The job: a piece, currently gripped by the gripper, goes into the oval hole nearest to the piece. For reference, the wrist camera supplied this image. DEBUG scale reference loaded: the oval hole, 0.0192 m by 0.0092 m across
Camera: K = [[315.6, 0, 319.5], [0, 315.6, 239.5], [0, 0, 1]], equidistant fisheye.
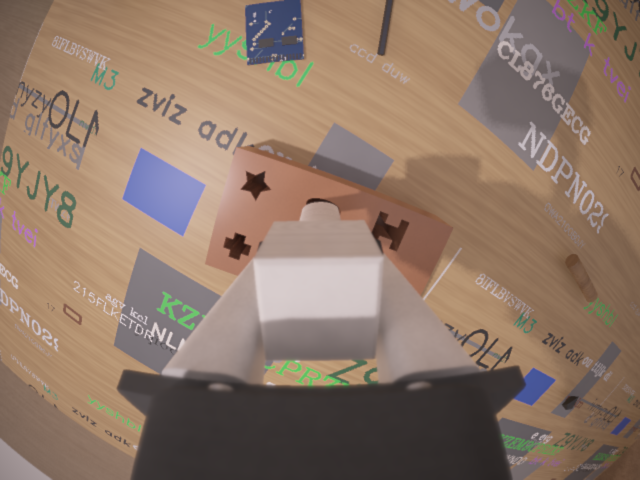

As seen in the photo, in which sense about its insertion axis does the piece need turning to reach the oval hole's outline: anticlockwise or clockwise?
clockwise
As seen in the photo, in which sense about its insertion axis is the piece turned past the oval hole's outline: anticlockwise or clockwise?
anticlockwise
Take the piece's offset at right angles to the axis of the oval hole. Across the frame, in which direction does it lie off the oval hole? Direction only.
left
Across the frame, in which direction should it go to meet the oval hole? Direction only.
right
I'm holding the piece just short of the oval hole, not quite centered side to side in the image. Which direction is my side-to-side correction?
Rightward.
